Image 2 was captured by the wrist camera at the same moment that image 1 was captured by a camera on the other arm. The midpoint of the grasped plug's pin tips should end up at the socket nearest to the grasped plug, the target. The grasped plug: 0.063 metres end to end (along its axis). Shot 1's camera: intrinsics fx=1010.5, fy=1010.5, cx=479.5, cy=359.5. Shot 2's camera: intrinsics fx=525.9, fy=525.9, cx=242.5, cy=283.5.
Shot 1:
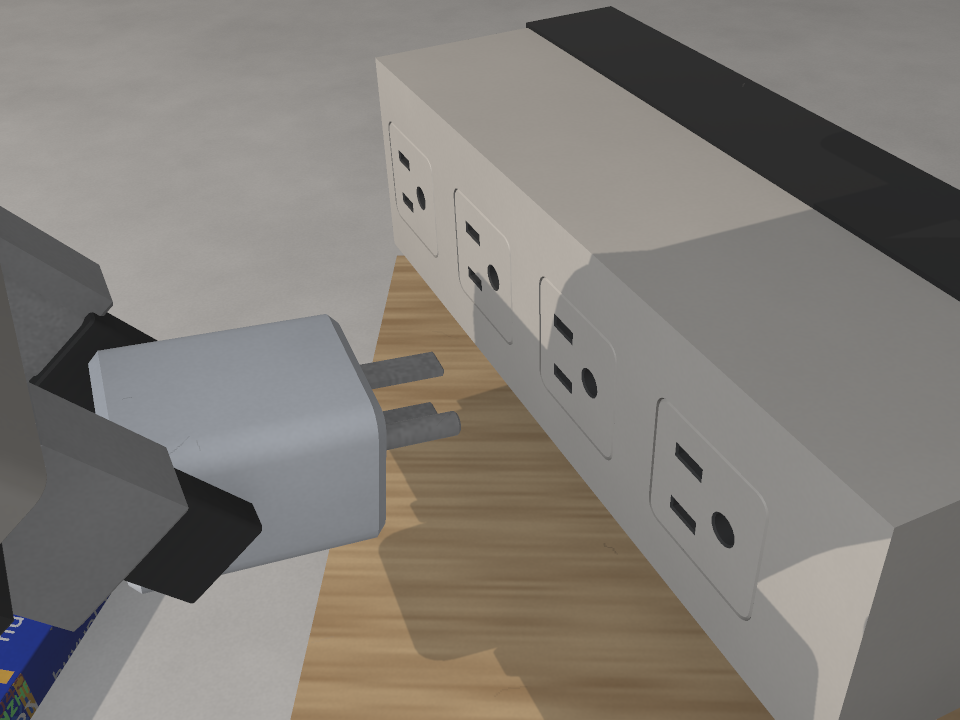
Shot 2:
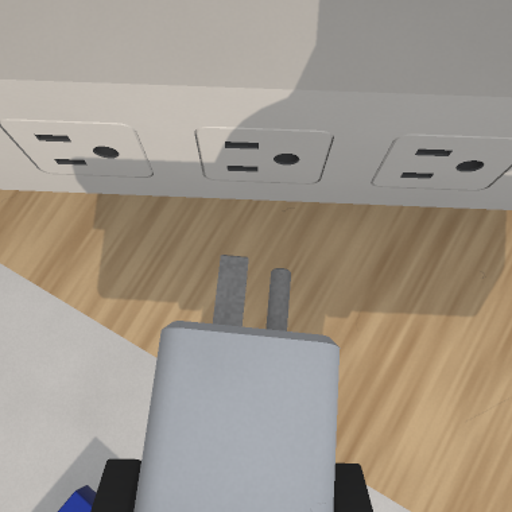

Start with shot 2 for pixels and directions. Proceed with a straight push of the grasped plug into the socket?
Not yet. Swing the grasped plug's back end 3° right and 6° away from the camera, pivoting on its leading end. Shift the grasped plug 1 mm away from the camera. Then push it straight in.
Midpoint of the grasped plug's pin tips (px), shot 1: (446,404)
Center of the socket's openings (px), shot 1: (574,367)
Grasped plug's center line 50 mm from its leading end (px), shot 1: (185,456)
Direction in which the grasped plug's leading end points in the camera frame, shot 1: [0.93, -0.17, 0.33]
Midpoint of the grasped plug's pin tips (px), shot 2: (256,268)
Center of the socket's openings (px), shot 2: (262,158)
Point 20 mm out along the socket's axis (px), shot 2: (259,235)
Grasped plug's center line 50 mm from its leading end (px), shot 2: (234,495)
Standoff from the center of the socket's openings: 28 mm
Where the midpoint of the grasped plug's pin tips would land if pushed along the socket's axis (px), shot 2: (261,157)
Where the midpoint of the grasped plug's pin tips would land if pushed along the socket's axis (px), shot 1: (574,363)
